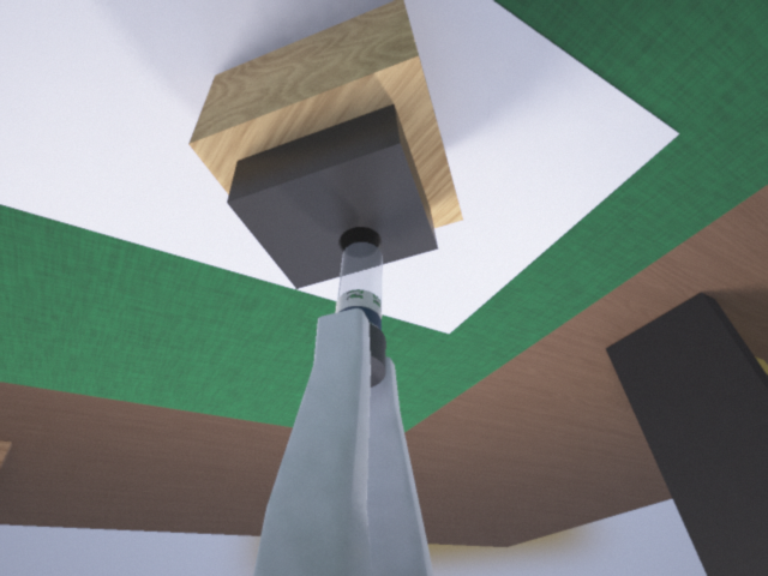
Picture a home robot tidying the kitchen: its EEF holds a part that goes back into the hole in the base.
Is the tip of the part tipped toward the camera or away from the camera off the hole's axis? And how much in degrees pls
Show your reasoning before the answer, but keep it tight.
Tip at (362,256)
20 mm back along its center line: (360,292)
If it were straight, that would be at (364,297)
The difference has a component of 4.2 px toward the camera
At about 1.77 px/mm, that's 4.2 / 1.77 = 2.4 mm
Its tail end leans asin(2.4 / 20) = 7° that way, so its tip points away from the camera
Answer: Away, 7°
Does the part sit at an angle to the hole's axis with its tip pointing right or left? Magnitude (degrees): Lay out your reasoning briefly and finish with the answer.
Tip at (362,256)
20 mm back along its center line: (360,292)
If it were straight, that would be at (364,297)
The difference has a component of 4.2 px left
At about 2.81 px/mm, that's 4.2 / 2.81 = 1.5 mm
Its tail end leans asin(1.5 / 20) = 4° that way, so its tip points right
Answer: Right, 4°
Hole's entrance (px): (360,242)
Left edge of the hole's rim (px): (339,243)
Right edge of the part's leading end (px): (380,256)
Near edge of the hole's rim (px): (359,227)
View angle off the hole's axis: 44°
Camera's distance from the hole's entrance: 17.8 cm
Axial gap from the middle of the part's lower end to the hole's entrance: 8.1 mm
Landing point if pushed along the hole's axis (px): (362,241)
